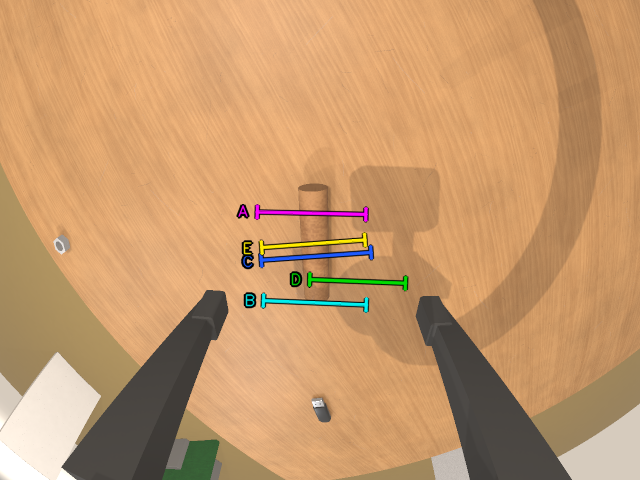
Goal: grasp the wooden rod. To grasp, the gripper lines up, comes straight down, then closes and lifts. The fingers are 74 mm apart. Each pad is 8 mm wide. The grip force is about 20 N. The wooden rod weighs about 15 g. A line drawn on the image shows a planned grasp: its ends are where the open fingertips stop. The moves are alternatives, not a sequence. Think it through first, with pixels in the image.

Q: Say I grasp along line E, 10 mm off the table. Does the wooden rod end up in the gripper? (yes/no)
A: Open fingertips: (261, 247) and (364, 239)
Way in: clear.
The fingers overlap it by 10 mm from their tips.
Width at the pads: 19 mm
Once gripped, the pads press on it about 5° from head-on.
Weight: about 15 g
Center of mass: (315, 246), 2 mm horizontally from the middle of where it's gripped
The pads can hold that.
Answer: yes

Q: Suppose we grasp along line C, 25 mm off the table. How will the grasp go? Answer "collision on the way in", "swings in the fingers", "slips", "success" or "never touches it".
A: Open fingertips: (261, 260) and (371, 252)
Way in: clear.
Between the pads: nothing. They close 6 mm short of it.
Answer: never touches it

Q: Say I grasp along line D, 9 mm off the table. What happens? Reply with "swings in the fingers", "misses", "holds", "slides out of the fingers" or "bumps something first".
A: Open fingertips: (309, 279) and (405, 283)
Way in: a finger hits the wooden rod at (308, 280).
Answer: bumps something first
